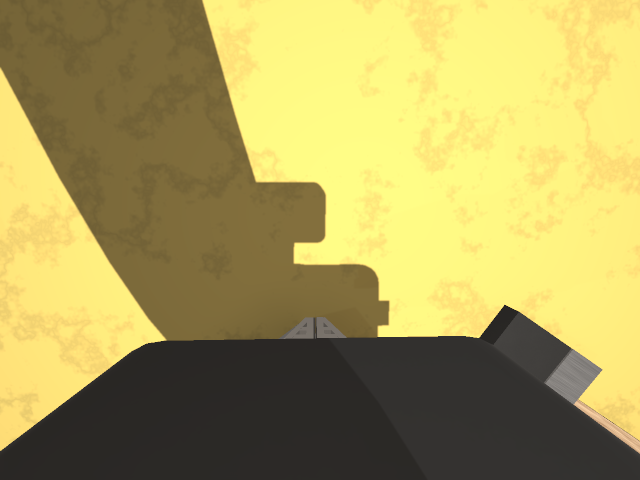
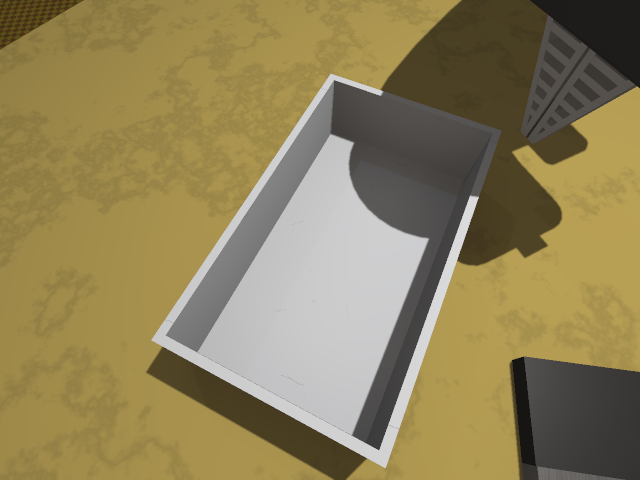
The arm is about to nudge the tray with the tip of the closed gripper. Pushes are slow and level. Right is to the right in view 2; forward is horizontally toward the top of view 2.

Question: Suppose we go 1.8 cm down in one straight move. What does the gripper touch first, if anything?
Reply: Nothing
